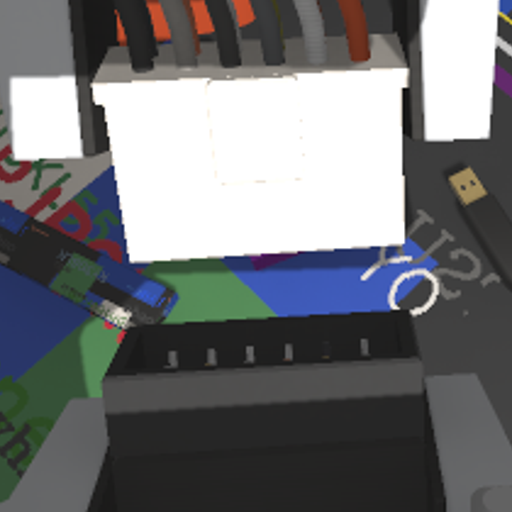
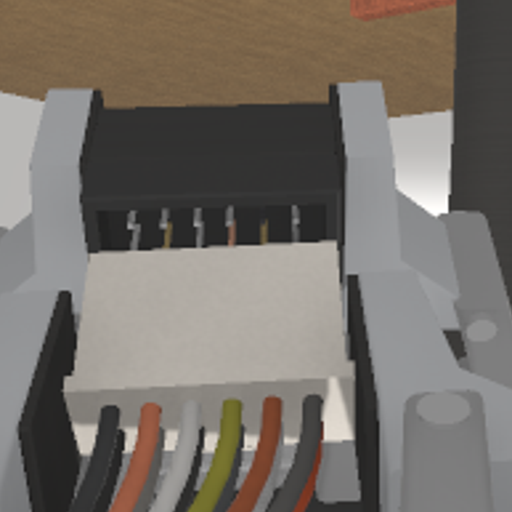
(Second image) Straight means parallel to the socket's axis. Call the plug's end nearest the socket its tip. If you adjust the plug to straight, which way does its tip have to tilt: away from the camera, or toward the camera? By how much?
Away from the camera, 11.3 degrees

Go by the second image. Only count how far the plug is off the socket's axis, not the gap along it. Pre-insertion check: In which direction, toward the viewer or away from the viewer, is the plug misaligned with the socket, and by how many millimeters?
Toward the viewer, 3.5 mm

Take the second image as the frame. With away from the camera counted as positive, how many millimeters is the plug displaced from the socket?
-3.5 mm

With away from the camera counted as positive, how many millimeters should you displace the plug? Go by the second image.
3.5 mm

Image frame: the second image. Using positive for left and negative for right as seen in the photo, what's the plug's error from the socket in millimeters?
-0.6 mm

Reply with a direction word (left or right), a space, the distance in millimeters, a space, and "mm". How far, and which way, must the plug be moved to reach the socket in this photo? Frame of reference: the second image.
left 0.6 mm

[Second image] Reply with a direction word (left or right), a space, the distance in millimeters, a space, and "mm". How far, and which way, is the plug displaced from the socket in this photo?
right 0.6 mm
